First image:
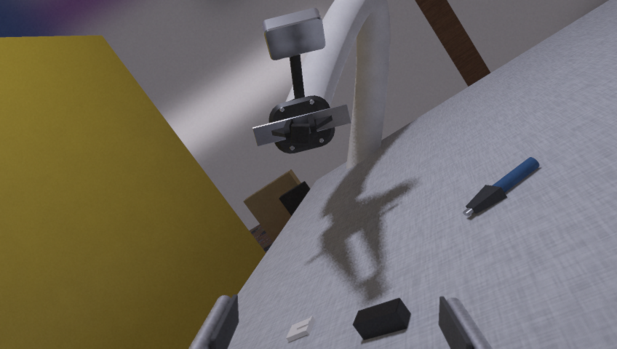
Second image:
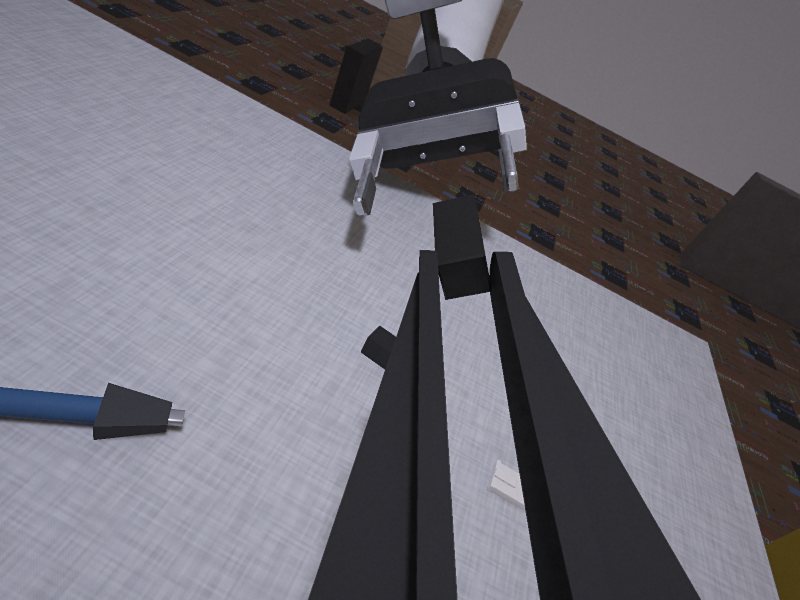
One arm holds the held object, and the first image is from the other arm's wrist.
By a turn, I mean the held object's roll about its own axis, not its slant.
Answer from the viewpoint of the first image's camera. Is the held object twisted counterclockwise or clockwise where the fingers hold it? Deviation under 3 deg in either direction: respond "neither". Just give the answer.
Clockwise
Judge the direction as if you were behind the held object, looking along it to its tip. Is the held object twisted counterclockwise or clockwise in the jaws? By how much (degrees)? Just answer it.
Counterclockwise, 15.0 deg
